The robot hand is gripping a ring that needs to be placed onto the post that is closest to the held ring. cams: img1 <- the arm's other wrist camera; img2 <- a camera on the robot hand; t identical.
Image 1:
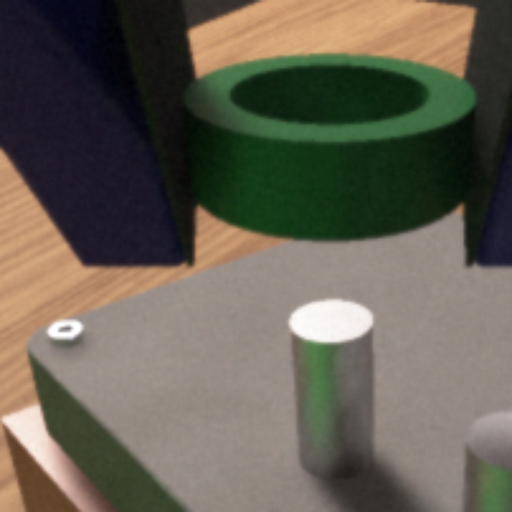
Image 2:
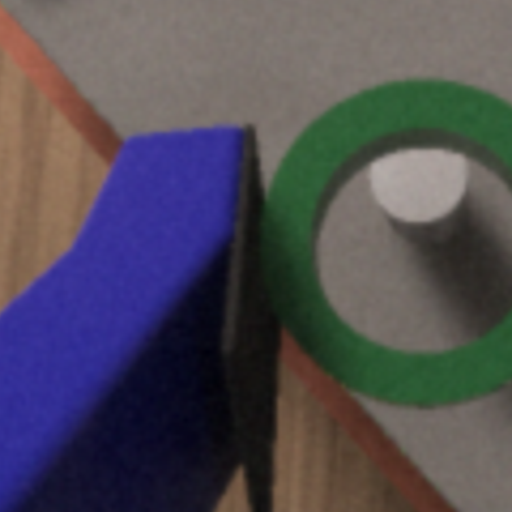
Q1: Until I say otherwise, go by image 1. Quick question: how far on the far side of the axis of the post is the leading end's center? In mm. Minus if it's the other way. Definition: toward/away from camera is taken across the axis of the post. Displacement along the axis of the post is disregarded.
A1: -9

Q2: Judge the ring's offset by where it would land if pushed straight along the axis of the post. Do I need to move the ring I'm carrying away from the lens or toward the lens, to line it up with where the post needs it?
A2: I need to move it away from the lens.

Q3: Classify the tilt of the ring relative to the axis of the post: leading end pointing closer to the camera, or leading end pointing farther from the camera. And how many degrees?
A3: closer, 1.4 degrees
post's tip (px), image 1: (331, 320)
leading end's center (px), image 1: (329, 185)
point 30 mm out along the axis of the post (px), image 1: (320, 20)
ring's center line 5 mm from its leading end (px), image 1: (329, 128)
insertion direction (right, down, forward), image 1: [0.03, 0.81, 0.59]
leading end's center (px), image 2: (424, 253)
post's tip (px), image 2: (418, 174)
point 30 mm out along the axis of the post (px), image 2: (399, 110)
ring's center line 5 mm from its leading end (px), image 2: (423, 245)
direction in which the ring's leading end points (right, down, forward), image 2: [0.03, 0.14, 0.99]
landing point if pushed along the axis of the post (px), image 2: (433, 276)
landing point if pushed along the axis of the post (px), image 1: (335, 367)
